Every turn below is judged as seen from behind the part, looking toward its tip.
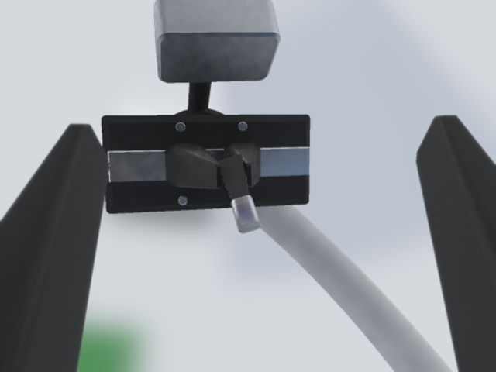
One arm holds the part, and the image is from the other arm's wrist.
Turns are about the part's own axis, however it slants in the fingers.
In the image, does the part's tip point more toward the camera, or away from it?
Toward

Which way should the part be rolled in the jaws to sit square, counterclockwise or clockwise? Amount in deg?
19 deg counterclockwise
